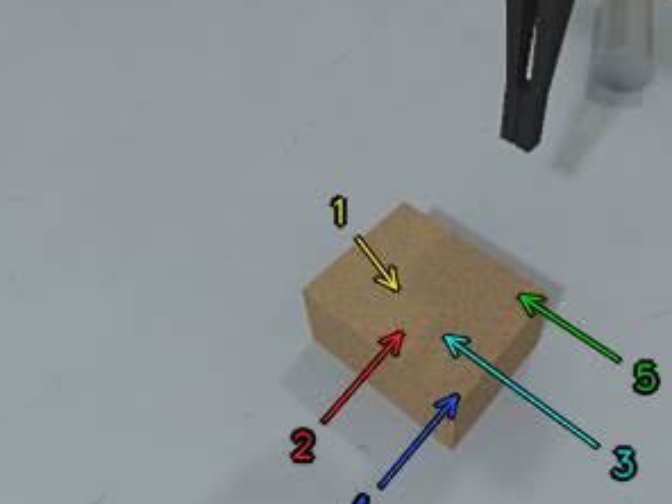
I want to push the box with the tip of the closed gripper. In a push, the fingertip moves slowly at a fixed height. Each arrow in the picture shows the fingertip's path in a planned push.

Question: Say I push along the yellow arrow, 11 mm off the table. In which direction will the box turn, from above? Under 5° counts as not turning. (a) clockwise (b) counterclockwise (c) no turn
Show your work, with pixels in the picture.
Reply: The push goes from [357, 238] to [395, 288].
In the picture, it goes mostly down.
The center of mass is at [426, 317]. Projected to the push's height, it's at [426, 327].
The push's line passes through the center of mass.
Pushing down, through the center of mass, slides it with almost no turn.
Answer: c
